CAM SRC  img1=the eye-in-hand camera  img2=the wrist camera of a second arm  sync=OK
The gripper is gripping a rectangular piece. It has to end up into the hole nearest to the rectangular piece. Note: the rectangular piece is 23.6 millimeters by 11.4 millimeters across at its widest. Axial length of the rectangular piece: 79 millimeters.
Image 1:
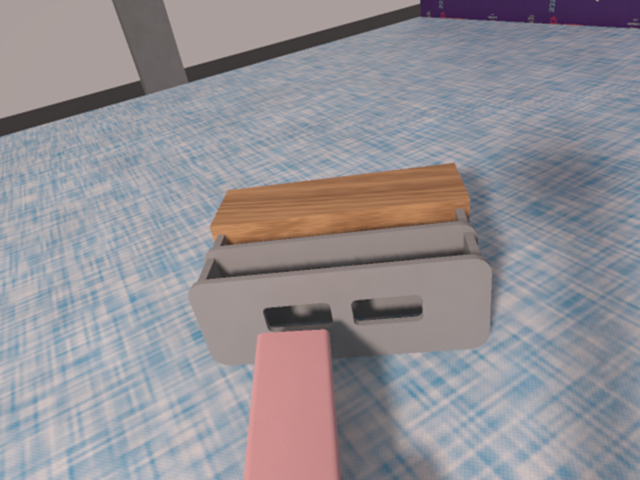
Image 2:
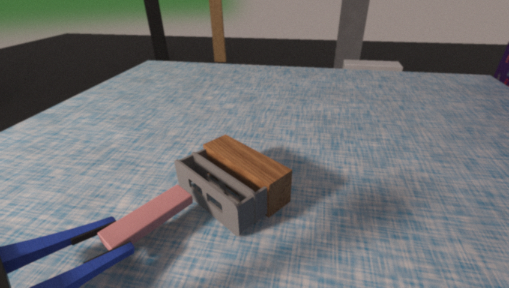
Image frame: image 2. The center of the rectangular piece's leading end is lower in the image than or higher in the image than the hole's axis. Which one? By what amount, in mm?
higher, 0.1 mm
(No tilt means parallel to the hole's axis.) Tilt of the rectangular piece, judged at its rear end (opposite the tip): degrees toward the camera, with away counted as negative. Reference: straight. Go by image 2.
4°
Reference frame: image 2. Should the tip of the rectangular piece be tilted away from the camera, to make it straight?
No
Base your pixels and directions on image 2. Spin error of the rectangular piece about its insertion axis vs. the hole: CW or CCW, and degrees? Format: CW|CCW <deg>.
CW 7
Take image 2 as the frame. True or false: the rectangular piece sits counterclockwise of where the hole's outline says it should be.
False.
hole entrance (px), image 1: (298, 317)
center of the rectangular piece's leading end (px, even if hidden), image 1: (294, 342)
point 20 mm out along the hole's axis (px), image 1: (292, 360)
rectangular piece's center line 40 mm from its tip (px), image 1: (293, 452)
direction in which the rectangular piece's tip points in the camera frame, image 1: [-0.04, -0.54, 0.84]
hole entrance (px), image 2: (195, 187)
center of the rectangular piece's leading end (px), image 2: (185, 193)
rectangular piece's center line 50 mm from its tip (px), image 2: (138, 223)
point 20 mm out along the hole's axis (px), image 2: (178, 197)
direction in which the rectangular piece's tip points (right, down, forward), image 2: [0.64, -0.42, 0.65]
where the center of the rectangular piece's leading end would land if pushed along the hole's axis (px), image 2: (195, 187)
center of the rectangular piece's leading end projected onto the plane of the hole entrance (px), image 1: (297, 318)
